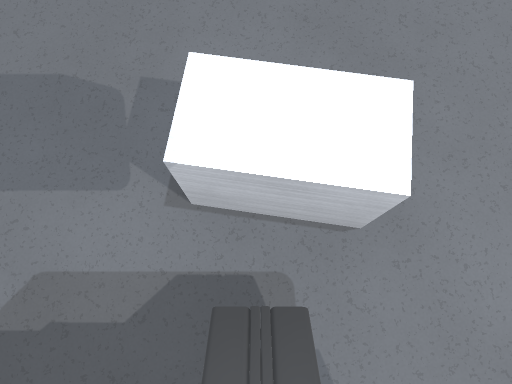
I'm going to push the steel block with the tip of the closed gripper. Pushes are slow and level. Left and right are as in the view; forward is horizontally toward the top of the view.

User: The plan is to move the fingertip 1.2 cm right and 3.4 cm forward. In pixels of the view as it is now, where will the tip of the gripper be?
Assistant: [304, 180]

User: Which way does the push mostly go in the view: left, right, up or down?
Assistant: up

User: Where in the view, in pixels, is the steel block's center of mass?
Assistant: [285, 151]

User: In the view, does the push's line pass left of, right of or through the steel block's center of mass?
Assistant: Right of it

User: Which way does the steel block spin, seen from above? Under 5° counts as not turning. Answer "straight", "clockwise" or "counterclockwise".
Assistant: counterclockwise
